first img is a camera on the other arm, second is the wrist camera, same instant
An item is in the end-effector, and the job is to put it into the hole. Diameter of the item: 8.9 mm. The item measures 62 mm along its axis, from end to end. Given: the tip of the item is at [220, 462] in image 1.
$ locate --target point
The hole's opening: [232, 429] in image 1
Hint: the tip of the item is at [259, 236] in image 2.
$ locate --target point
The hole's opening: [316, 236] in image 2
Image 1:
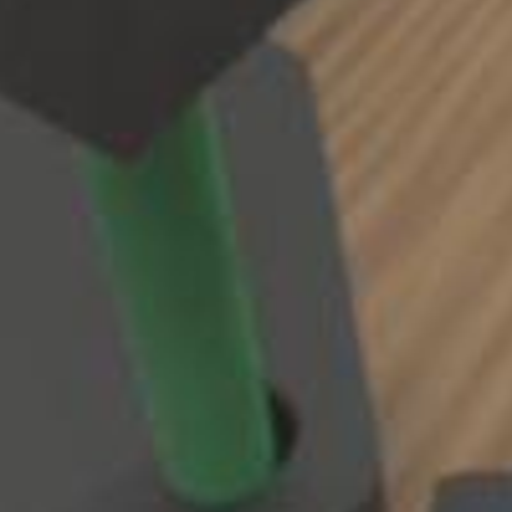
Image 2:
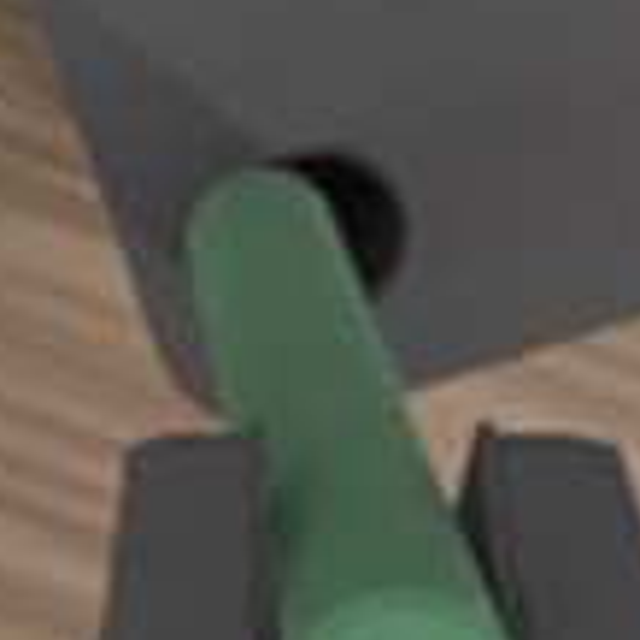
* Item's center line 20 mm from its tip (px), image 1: [183, 300]
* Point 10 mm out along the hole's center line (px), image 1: [214, 353]
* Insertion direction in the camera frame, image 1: [0.00, 0.59, 0.81]
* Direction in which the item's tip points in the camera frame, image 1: [-0.02, 0.60, 0.80]
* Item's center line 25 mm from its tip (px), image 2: [302, 374]
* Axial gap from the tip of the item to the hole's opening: 0.2 mm
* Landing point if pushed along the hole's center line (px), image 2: [258, 235]
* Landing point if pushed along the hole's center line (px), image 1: [220, 463]
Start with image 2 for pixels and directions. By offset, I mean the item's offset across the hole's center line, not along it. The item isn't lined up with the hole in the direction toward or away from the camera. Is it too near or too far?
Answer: Too near
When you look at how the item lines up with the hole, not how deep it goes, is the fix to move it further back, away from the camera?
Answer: Yes
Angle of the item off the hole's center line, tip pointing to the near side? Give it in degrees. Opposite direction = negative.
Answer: 0.7
